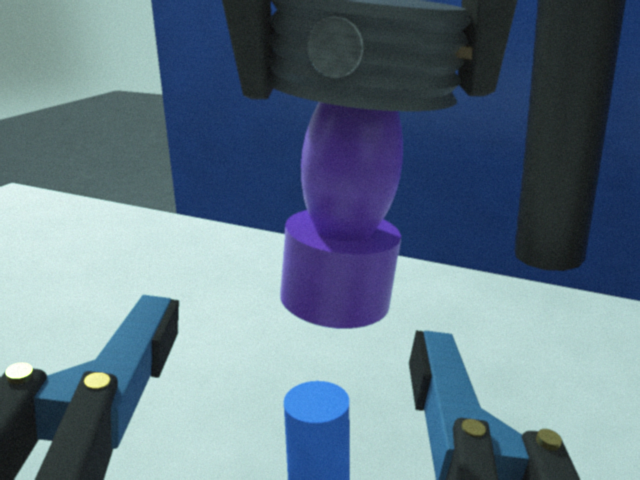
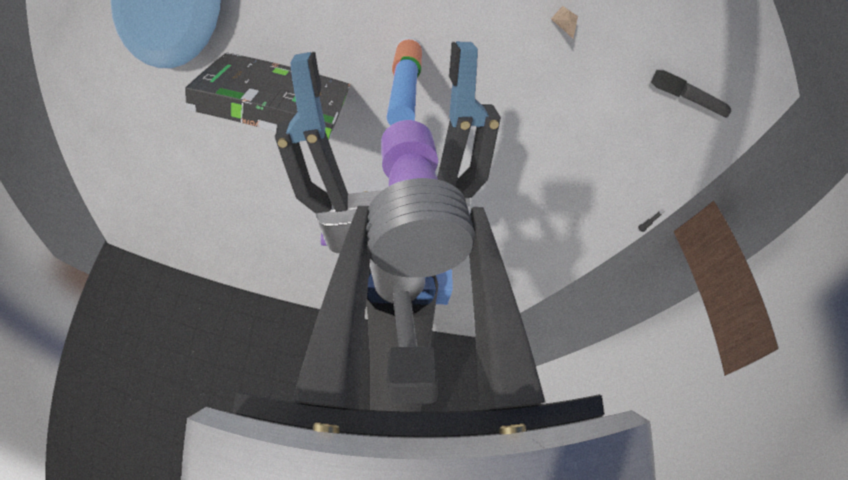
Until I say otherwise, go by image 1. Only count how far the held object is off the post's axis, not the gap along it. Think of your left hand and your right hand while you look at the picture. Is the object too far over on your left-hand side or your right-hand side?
It's too far over on the right-hand side.
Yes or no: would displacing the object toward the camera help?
Yes
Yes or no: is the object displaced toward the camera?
No
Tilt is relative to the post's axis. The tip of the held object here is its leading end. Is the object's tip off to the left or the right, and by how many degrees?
The left, 7°
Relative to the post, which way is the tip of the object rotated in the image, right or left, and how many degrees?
Left, 7 degrees
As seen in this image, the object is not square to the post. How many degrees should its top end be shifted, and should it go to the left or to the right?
7 degrees, to the left
